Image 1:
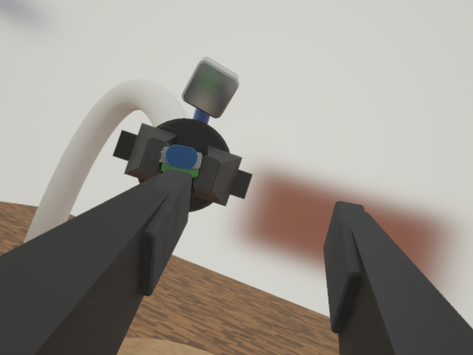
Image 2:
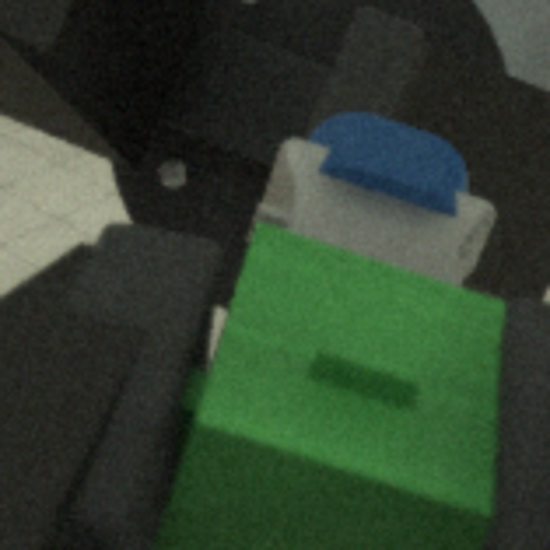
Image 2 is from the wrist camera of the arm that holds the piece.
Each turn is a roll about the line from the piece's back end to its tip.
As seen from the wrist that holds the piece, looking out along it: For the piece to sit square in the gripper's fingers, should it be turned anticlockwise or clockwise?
anticlockwise
